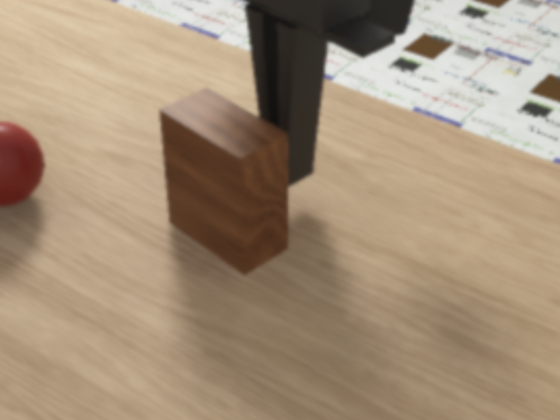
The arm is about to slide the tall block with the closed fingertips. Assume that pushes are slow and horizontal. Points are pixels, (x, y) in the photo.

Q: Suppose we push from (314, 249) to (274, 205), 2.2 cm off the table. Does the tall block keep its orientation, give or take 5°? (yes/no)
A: no
